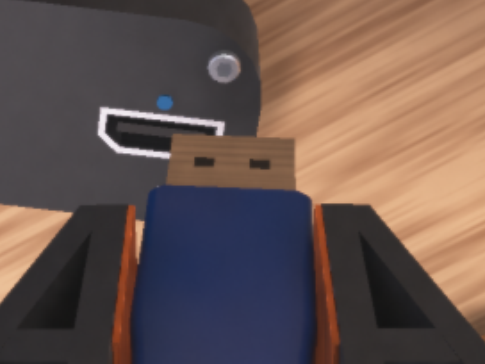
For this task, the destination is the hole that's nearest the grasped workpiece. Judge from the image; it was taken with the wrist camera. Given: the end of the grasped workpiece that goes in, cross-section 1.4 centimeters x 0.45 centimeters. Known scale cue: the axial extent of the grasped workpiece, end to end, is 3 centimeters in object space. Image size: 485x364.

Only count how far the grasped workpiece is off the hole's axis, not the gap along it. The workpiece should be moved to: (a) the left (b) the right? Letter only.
a
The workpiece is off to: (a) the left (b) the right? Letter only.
b
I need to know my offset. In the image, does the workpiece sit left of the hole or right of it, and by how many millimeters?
Right of it, 9.0 mm
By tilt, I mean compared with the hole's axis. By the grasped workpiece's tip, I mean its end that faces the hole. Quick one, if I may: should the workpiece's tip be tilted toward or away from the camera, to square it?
Away
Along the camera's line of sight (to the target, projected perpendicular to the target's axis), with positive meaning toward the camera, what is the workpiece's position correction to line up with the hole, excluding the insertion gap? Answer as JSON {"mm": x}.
{"mm": -6.7}
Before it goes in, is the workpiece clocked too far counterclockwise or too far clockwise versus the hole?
counterclockwise
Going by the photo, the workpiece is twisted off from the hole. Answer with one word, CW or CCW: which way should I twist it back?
CW
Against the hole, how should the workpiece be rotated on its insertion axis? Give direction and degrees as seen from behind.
Clockwise 8°
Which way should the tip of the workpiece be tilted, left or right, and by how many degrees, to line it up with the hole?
Left, 3 degrees
